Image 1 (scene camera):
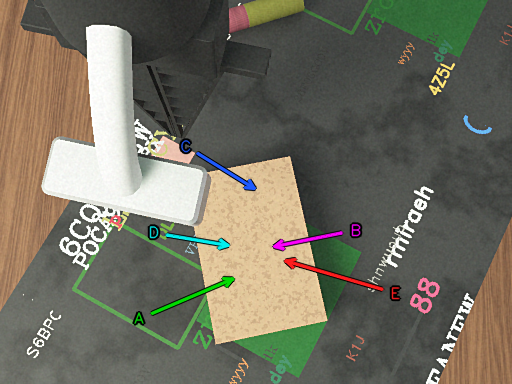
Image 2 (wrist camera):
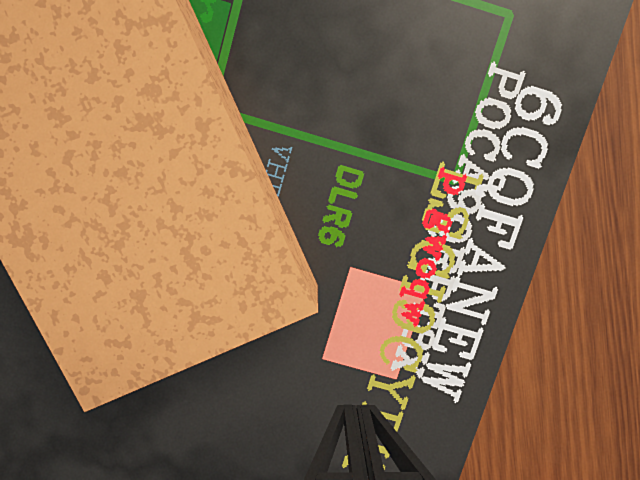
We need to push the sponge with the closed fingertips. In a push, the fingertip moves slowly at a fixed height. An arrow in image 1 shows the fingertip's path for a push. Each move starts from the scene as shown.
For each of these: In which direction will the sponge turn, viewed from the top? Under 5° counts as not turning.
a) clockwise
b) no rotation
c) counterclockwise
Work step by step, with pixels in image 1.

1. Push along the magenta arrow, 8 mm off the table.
Center of mass: [253, 250]
Path: [341, 233] to [274, 246]
Looking along the push, its line passes 1 mm right of the center of mass.
That leaves almost no lever to turn it.
Answer: b

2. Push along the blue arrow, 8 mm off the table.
Center of mass: [253, 250]
Path: [197, 153] to [254, 188]
Looking along the push, its line passes 35 mm left of the center of mass.
Pushing on the left turns it clockwise.
Answer: a
